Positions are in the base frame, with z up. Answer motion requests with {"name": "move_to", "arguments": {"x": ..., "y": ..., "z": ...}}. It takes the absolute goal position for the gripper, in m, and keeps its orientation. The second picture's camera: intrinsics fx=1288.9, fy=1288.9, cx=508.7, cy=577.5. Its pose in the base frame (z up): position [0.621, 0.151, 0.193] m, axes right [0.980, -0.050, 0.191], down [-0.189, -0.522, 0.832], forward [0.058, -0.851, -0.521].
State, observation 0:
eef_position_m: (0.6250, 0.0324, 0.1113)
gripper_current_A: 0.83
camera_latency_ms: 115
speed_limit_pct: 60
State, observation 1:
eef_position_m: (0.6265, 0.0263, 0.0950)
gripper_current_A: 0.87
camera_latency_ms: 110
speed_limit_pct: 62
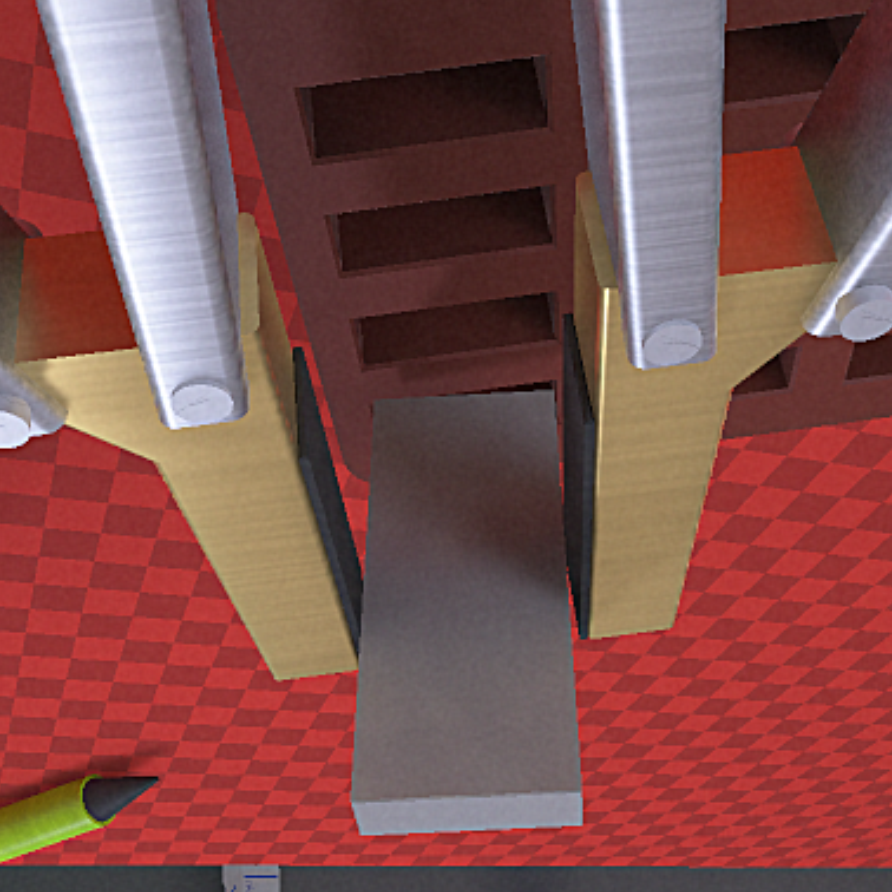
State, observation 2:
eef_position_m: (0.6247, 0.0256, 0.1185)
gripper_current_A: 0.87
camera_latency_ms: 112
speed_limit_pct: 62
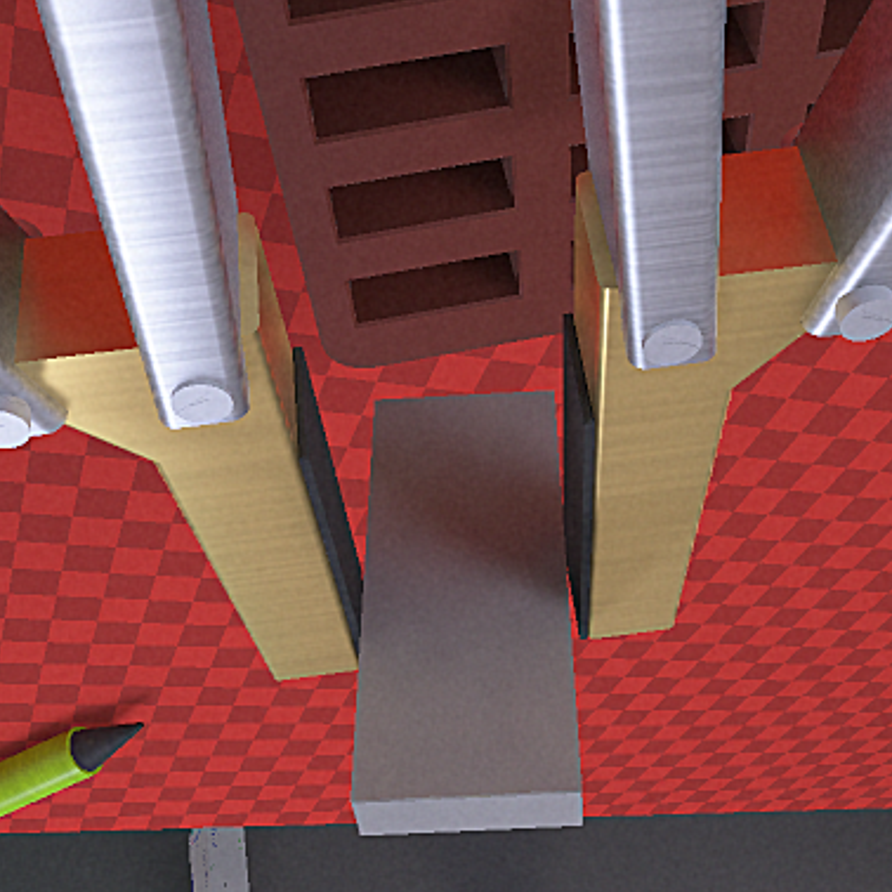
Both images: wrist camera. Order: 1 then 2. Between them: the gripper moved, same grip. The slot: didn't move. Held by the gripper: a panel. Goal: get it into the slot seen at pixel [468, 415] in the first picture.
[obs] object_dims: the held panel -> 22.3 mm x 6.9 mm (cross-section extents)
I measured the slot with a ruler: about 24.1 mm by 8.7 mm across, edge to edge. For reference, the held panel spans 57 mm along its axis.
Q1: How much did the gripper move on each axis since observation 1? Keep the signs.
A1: (-0.0018, -0.0007, 0.0235)
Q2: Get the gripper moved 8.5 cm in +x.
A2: {"name": "move_to", "arguments": {"x": 0.7097, "y": 0.0256, "z": 0.1185}}
